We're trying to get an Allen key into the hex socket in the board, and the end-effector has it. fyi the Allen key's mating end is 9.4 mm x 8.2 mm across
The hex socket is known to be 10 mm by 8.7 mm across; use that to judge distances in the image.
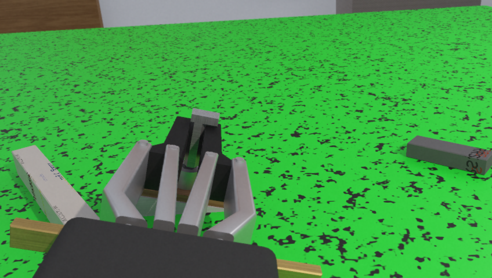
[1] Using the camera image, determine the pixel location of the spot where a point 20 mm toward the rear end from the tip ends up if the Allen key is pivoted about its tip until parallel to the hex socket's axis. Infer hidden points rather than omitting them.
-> (195, 135)

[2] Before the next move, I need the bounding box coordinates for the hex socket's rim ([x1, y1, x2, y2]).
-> [181, 162, 196, 169]

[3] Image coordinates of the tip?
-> (190, 165)

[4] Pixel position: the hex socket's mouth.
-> (188, 166)

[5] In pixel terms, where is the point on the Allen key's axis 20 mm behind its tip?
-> (196, 136)

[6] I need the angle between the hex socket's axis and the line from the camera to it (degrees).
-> 63 degrees

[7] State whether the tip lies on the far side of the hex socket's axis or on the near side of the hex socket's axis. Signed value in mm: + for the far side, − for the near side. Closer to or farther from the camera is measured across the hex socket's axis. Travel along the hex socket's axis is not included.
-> -1.0

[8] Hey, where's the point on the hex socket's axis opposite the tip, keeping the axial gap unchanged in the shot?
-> (188, 164)

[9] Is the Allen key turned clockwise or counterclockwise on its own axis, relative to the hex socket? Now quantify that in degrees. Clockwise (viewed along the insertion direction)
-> Hard to tell from this view: somewhere between 12 degrees clockwise and 19 degrees counterclockwise. I'd look again from closer, or from another side.

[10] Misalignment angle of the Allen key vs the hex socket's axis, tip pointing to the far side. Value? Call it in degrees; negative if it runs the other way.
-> 0

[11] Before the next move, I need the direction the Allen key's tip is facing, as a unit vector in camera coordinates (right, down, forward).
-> [-0.21, 0.90, 0.38]

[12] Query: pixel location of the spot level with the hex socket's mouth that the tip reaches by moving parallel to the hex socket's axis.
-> (190, 167)

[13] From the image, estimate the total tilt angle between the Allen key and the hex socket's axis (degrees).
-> 2 degrees
